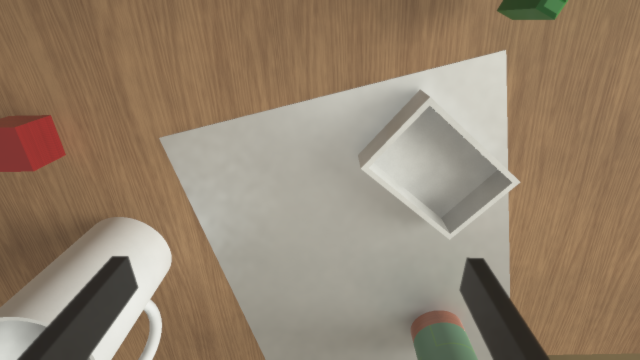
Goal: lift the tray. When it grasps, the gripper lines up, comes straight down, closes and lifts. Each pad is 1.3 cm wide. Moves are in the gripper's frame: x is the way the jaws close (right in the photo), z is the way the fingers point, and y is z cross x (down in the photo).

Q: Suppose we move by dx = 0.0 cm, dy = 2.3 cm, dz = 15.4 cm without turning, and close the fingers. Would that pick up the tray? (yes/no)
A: yes

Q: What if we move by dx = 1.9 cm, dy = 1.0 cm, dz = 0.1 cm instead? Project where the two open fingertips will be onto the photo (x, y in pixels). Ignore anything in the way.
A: (199, 294) and (514, 297)

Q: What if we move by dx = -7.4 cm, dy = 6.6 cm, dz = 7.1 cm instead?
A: (102, 275) and (271, 276)
